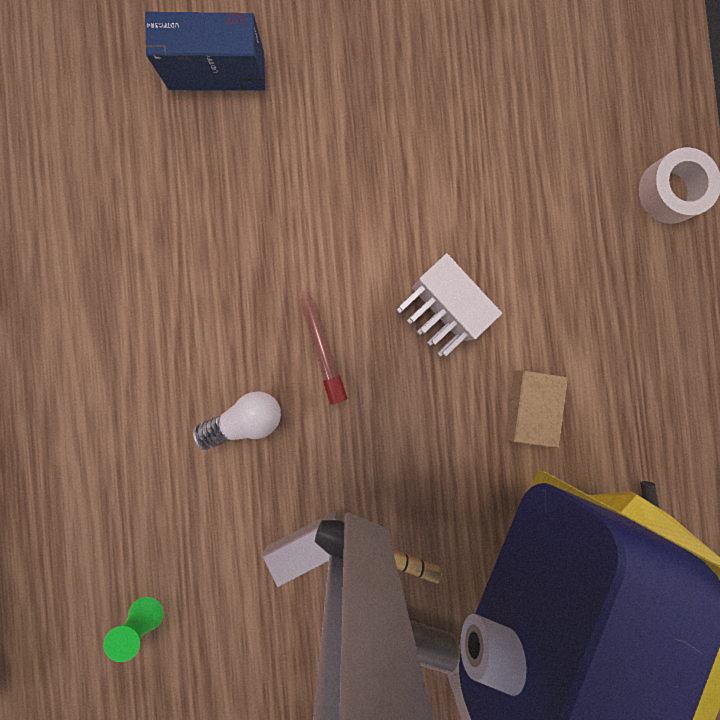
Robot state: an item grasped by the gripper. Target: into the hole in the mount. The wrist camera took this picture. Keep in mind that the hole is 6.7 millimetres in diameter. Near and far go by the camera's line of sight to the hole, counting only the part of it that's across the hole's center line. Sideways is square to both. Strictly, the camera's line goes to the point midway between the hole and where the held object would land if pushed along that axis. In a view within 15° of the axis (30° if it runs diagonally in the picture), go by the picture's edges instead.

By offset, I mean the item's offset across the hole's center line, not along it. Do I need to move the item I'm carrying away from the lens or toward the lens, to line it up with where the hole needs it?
I need to move it toward the lens.
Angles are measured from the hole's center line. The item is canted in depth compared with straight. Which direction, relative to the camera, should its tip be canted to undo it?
Toward the camera
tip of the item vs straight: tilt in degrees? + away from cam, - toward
+2°
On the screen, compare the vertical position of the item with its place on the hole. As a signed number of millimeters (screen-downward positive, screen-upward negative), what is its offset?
-16.0 mm
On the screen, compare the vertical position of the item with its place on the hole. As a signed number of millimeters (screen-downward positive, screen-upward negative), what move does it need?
+16.0 mm
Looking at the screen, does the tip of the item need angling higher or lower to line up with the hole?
Lower
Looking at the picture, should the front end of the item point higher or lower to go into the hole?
lower
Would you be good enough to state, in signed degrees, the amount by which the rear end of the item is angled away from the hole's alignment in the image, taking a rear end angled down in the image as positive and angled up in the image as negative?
+2°
